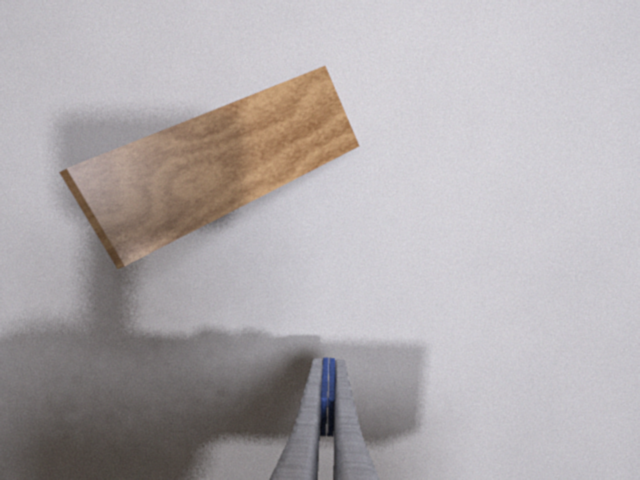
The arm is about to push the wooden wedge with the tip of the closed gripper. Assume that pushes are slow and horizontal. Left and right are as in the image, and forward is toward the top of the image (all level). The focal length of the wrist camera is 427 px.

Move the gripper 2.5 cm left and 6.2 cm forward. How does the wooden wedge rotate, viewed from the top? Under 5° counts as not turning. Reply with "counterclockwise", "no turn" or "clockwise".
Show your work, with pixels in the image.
The push goes from (328, 374) to (234, 161).
In the image, it goes mostly up.
The center of mass is at (209, 168). Projected to the push's height, it's at (203, 171).
The push's line passes right of the center of mass.
Pushing up, right of the center of mass, turns it counterclockwise.
Answer: counterclockwise

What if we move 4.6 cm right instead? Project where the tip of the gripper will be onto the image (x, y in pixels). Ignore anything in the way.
(486, 377)

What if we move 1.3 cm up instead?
(327, 402)

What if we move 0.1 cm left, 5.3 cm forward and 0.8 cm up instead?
(326, 199)

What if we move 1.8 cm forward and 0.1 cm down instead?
(328, 316)
